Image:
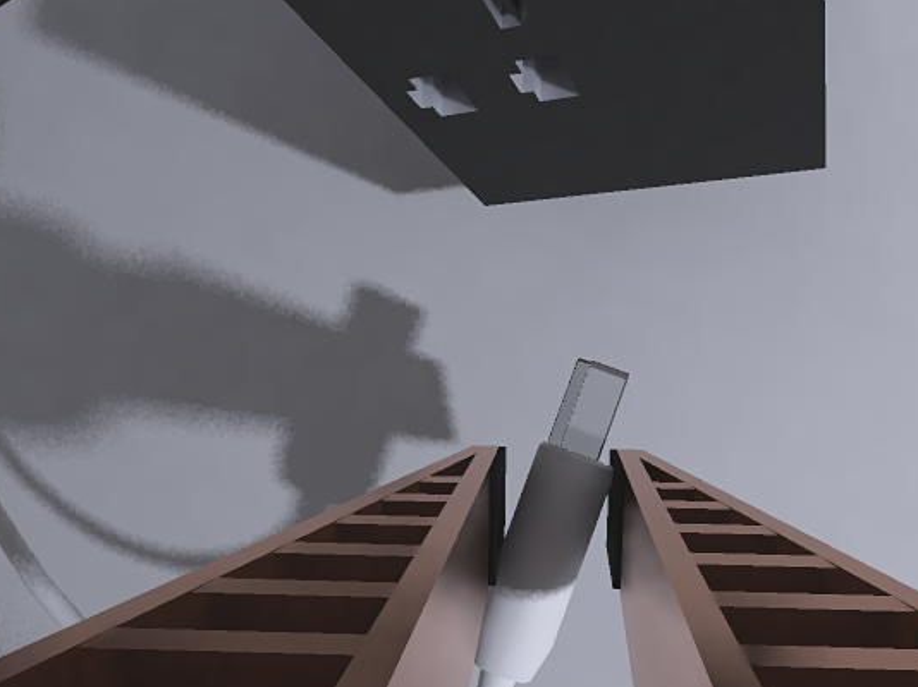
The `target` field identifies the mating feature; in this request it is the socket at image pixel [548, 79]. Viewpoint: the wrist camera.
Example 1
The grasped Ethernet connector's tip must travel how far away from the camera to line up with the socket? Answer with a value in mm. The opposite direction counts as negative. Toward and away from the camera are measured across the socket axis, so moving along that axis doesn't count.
-14.0
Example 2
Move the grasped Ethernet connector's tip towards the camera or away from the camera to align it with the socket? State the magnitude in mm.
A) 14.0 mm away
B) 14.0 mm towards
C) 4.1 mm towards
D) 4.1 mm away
B
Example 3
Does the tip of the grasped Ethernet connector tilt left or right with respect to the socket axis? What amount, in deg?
right, 19°
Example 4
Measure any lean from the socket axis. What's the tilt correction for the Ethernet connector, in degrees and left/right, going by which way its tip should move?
19° left
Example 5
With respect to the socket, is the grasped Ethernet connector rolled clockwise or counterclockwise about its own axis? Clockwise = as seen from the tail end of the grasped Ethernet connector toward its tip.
clockwise
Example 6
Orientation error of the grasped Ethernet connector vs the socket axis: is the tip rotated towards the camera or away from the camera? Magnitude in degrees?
towards, 7°
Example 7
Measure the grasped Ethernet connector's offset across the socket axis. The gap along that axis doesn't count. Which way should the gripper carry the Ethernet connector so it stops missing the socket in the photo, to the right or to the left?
It should carry it to the left.
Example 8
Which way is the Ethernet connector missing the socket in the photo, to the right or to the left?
It's missing it to the right.
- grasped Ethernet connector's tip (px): (609, 370)
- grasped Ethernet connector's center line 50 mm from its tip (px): (505, 655)
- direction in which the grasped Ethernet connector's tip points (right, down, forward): [0.34, -0.94, 0.06]
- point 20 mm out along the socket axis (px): (544, 194)
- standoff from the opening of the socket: 44.8 mm
